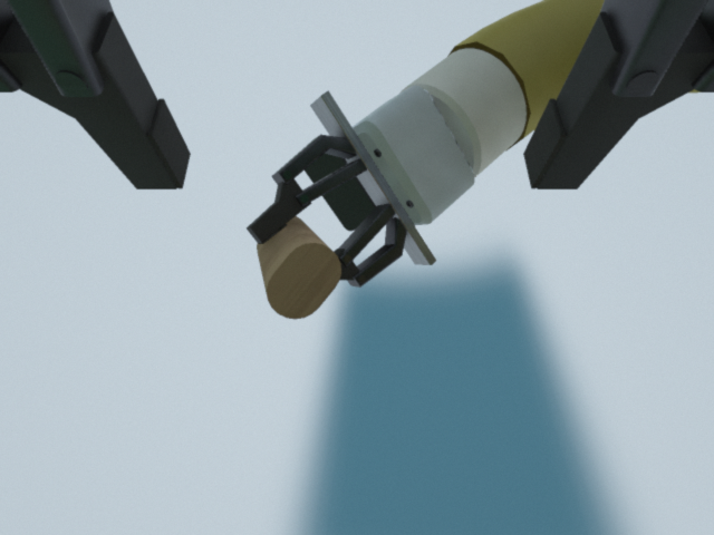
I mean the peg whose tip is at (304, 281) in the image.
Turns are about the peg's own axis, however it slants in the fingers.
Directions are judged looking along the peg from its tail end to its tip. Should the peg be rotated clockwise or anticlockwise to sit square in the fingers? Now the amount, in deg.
15.1° anticlockwise
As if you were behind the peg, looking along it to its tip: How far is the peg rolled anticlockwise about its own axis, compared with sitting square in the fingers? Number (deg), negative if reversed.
-15.1
